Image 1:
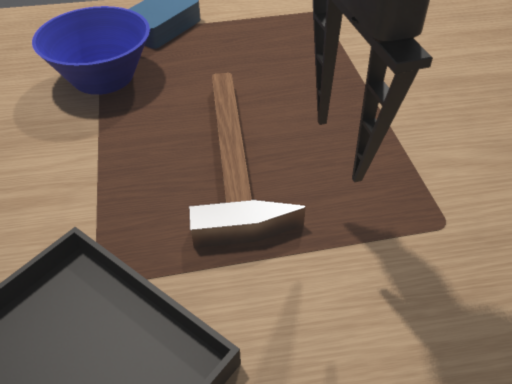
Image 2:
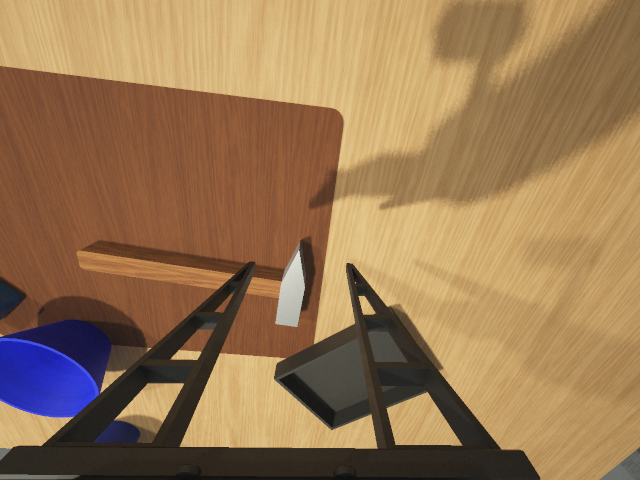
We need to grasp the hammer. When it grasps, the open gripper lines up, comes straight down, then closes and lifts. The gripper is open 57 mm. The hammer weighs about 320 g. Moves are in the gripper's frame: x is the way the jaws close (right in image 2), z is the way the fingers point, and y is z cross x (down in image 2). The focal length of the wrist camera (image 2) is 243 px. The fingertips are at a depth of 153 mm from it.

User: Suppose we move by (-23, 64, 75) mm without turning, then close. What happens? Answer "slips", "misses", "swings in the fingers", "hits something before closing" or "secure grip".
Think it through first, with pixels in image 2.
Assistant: Open fingertips: (256, 282) and (312, 282)
Their height above the table: 6 mm
Way in: a finger hits the hammer at (249, 285).
Answer: hits something before closing
